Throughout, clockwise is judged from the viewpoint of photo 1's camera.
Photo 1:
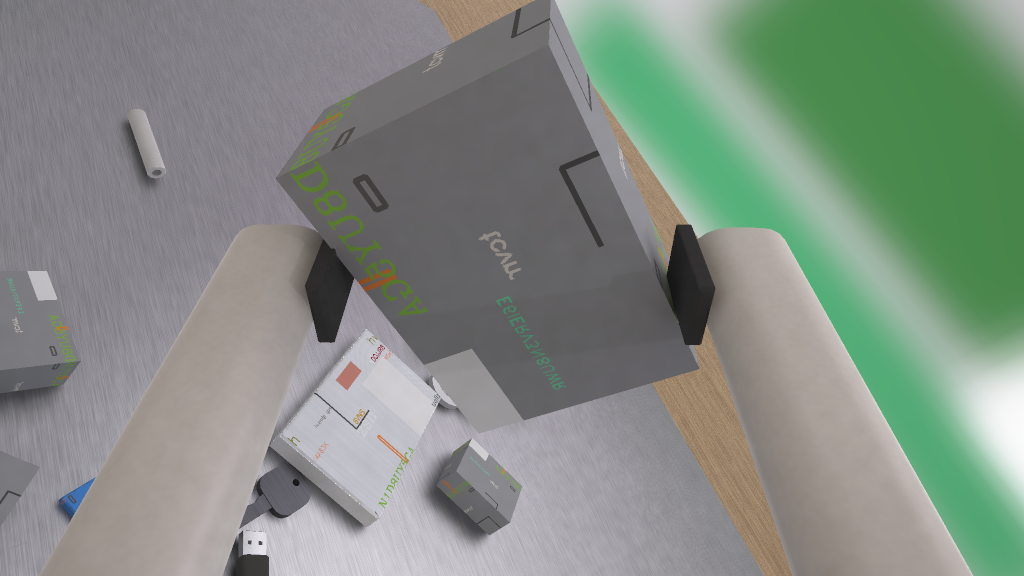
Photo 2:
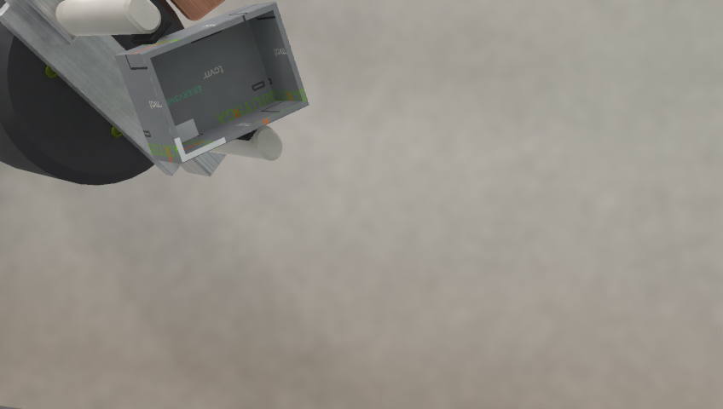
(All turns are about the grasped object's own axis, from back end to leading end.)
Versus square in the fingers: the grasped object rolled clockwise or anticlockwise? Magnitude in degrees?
anticlockwise, 27°
